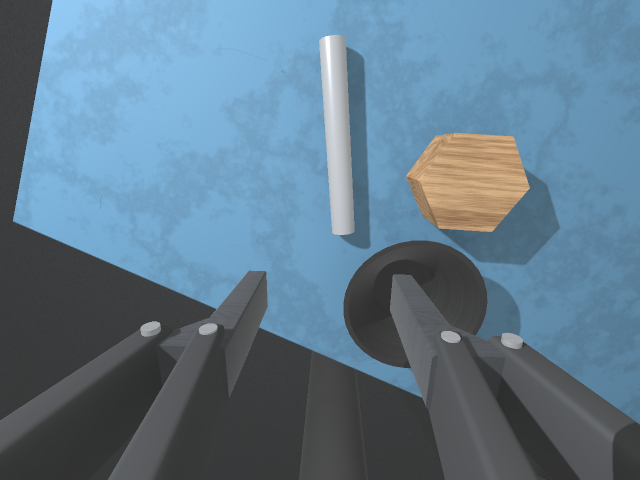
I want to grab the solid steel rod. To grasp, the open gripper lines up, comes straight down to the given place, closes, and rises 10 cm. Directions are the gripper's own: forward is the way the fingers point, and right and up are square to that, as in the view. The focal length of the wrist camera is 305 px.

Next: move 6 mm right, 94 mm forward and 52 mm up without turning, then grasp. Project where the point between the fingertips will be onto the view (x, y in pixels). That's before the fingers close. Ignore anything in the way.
(340, 155)

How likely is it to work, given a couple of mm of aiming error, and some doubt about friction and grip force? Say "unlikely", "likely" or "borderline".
borderline

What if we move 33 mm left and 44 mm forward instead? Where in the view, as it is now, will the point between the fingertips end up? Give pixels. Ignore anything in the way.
(270, 254)

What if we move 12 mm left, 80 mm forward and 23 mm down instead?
(312, 269)

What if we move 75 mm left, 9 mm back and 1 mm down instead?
(137, 299)

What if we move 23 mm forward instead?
(329, 270)

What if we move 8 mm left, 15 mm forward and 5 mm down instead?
(310, 285)

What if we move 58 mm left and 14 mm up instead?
(186, 255)

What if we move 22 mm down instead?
(327, 337)

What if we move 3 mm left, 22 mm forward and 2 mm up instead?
(322, 267)
